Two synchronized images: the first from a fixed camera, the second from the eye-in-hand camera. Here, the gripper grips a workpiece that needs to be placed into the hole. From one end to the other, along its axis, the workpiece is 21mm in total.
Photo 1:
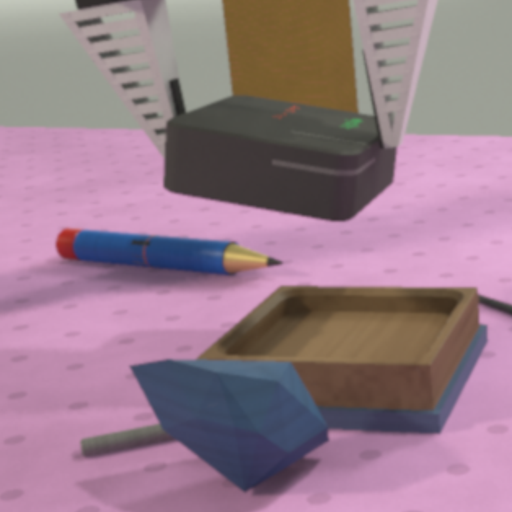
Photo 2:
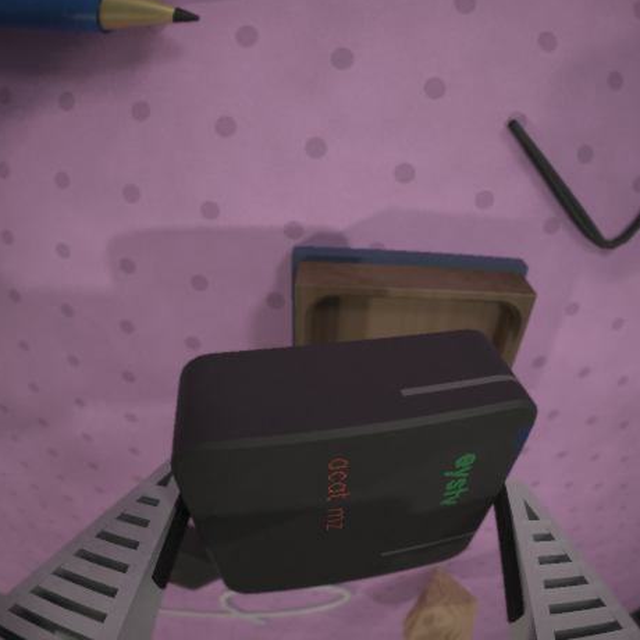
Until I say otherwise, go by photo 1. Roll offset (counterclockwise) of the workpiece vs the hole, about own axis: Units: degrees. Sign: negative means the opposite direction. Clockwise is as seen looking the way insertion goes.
1
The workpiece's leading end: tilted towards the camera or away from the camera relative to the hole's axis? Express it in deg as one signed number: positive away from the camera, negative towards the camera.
3
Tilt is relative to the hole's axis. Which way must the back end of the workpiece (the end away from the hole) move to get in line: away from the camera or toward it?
Away from the camera
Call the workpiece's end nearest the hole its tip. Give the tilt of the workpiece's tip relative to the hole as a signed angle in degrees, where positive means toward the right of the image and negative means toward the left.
-10°
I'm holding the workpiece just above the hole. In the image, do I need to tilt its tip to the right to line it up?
Yes
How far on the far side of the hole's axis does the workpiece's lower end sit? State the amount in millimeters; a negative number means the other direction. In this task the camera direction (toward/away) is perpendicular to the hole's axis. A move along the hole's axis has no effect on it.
23.5
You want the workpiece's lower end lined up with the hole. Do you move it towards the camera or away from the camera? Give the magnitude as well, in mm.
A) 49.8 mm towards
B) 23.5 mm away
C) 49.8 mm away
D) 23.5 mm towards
D
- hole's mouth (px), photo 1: [346, 319]
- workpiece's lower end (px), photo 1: [284, 186]
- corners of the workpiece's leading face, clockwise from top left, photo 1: [159, 191], [232, 154], [394, 181], [345, 224]
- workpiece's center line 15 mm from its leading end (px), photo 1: [287, 139]
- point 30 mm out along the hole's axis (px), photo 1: [338, 225]
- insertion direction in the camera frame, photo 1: [0.07, 0.96, 0.27]
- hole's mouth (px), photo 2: [406, 384]
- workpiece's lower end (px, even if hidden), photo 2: [339, 446]
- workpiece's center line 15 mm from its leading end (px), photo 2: [353, 503]
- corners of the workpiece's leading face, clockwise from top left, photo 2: [179, 356], [489, 327], [435, 493], [227, 523]
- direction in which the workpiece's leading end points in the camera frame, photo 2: [-0.19, -0.54, 0.82]
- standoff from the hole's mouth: 38.6 mm
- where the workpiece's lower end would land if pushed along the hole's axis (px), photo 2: [337, 339]
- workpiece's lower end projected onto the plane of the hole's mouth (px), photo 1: [295, 301]
